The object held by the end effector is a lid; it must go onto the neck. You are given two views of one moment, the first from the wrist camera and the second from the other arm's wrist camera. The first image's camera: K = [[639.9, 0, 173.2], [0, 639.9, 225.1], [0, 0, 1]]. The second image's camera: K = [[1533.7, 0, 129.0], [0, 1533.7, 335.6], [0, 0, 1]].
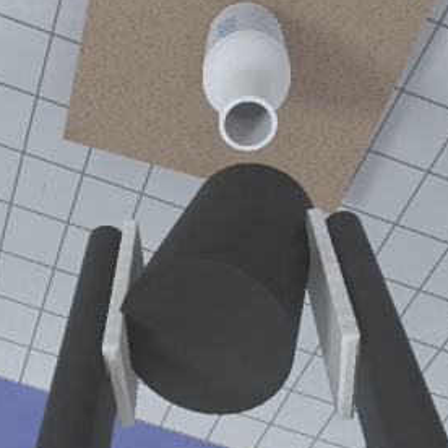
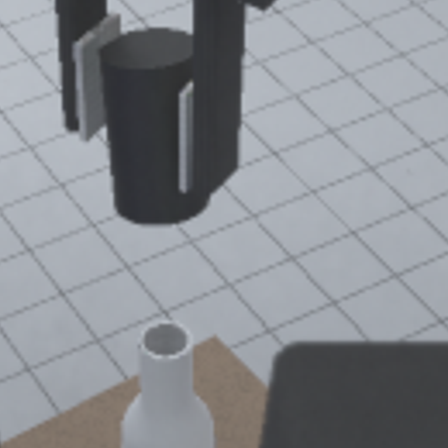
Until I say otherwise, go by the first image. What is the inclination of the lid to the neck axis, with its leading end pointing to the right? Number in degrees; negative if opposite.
10

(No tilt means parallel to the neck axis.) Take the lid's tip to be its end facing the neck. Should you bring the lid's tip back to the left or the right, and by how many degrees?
The left, 10°
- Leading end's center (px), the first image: (252, 222)
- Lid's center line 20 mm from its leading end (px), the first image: (225, 288)
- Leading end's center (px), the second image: (161, 203)
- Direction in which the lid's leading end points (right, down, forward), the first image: [0.26, -0.38, 0.89]
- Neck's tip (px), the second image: (165, 339)
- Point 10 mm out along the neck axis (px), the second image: (164, 305)
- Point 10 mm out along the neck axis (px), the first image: (248, 145)
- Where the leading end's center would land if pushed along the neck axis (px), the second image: (165, 340)
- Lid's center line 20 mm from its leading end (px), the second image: (153, 105)

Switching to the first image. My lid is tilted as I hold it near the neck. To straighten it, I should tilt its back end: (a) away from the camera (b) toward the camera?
a
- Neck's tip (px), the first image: (248, 124)
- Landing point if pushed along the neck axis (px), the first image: (248, 125)
